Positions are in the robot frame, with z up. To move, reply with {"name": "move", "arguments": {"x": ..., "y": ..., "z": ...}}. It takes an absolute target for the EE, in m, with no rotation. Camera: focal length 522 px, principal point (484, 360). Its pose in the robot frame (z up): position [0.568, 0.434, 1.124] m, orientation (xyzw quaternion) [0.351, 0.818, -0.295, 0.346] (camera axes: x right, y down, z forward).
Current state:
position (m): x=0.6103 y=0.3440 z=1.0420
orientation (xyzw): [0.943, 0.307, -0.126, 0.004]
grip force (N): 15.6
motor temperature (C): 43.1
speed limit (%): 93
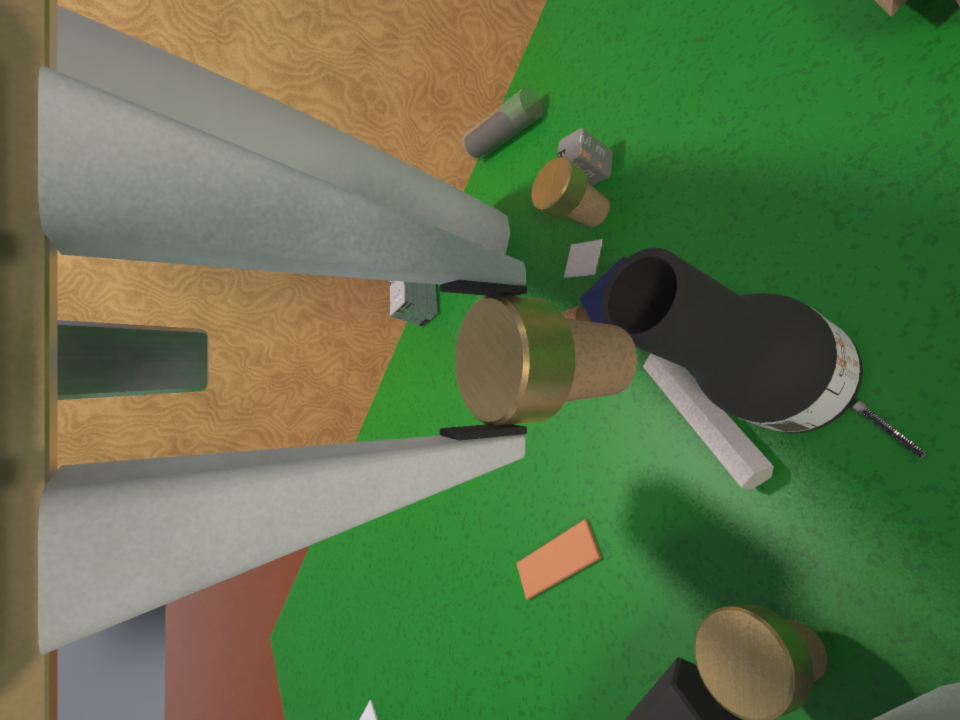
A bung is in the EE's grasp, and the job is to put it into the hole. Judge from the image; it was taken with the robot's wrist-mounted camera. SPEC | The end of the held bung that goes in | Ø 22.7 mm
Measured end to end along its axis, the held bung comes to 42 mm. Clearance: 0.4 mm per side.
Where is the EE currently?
x=0.6103 y=0.3440 z=1.0420
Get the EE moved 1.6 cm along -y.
{"name": "move", "arguments": {"x": 0.6103, "y": 0.3280, "z": 1.0420}}
